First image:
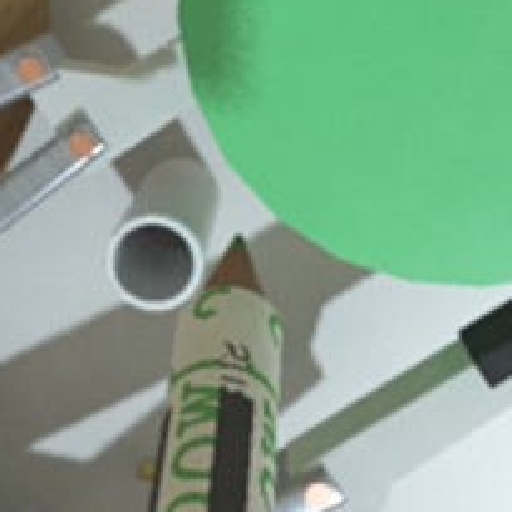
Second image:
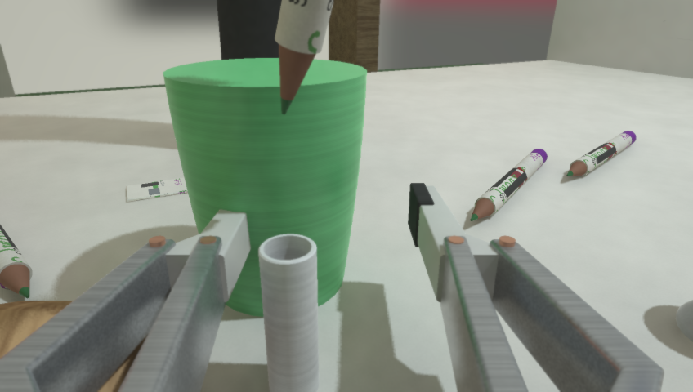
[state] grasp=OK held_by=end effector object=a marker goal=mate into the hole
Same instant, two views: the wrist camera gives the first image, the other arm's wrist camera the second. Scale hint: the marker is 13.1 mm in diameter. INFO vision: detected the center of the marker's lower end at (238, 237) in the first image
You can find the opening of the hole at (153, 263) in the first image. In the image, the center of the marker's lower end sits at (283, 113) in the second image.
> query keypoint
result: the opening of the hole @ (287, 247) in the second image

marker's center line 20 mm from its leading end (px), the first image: (230, 322)
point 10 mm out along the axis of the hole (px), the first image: (146, 279)
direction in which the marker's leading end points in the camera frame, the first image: [0.11, -0.51, 0.85]
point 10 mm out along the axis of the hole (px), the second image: (286, 216)
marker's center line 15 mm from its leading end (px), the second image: (293, 66)
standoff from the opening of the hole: 34.6 mm
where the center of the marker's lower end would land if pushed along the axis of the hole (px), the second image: (288, 215)
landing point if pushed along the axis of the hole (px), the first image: (247, 187)
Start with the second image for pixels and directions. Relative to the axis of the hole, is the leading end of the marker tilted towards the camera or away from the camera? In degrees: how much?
13.3° away
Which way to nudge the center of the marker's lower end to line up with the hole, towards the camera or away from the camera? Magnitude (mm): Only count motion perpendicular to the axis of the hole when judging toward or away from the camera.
20.7 mm towards
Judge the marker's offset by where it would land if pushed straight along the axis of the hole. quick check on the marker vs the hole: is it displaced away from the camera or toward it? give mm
away from the camera, 20.7 mm
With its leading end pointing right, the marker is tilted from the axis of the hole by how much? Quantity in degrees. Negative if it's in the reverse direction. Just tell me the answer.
-13.3
